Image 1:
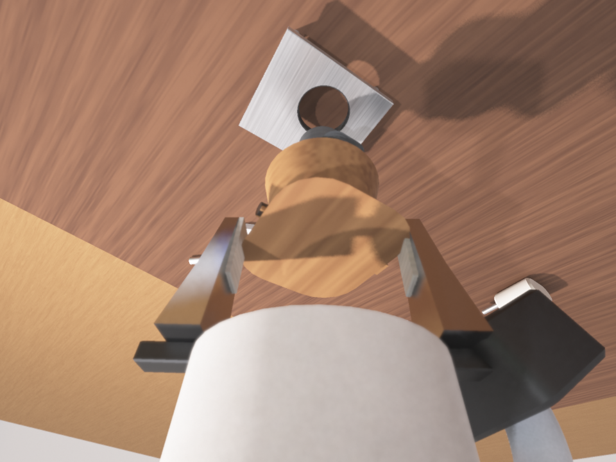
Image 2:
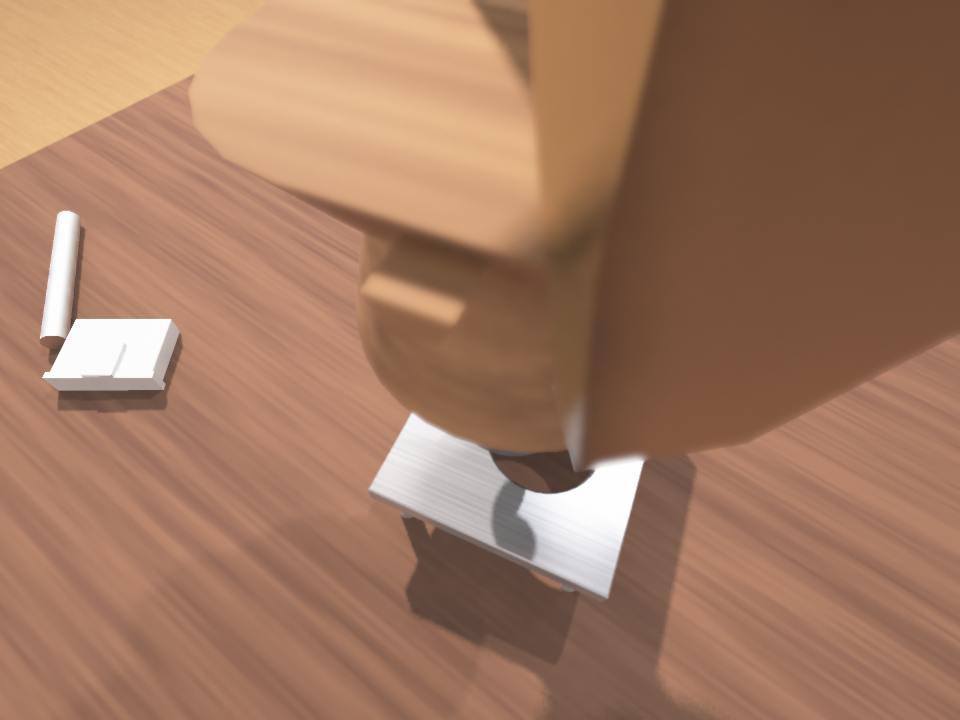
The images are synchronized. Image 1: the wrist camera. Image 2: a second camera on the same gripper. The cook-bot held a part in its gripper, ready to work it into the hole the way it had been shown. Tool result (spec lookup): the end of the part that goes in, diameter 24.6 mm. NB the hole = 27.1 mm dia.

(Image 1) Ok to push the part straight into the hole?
Not yet. Tilt the part's tail end 3° toward the camera, pivoting on its tip. Shift the part 10.1 mm toward the camera. Then guide it straight in.
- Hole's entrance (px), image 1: (323, 112)
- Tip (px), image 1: (322, 147)
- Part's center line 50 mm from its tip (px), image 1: (321, 212)
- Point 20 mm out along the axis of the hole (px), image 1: (323, 129)
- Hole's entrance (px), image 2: (544, 436)
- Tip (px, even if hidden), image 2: (511, 402)
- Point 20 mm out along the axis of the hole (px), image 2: (559, 396)
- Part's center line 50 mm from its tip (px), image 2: (533, 216)
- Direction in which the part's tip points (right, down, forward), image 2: [0.00, 0.53, 0.85]
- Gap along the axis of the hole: 19.4 mm
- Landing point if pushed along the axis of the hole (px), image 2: (503, 440)
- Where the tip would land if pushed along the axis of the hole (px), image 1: (322, 130)
